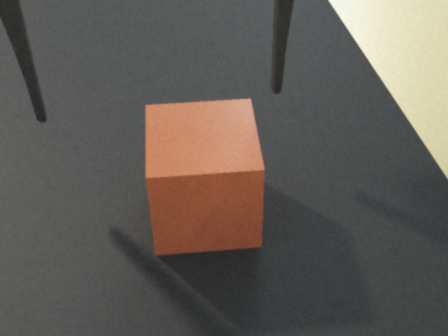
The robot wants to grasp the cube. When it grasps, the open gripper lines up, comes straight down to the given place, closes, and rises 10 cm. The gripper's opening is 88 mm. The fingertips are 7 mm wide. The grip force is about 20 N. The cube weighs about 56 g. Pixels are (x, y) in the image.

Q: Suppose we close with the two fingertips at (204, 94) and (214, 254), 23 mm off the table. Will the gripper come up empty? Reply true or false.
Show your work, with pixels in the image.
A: Way in: clear.
The fingers overlap it by 17 mm from their tips.
Width at the pads: 39 mm
Once gripped, the pads press on it head-on.
Weight: about 56 g
Center of mass: (203, 176), 2 mm horizontally from the middle of where it's gripped
The pads can hold that.
Answer: false
